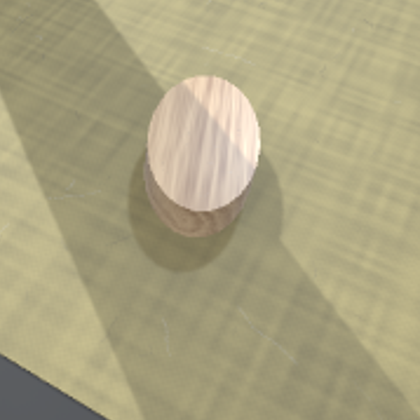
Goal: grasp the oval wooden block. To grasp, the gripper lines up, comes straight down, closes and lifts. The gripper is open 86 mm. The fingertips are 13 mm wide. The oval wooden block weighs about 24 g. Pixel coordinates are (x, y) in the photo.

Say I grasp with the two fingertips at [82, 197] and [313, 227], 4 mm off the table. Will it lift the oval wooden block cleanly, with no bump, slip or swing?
Yes
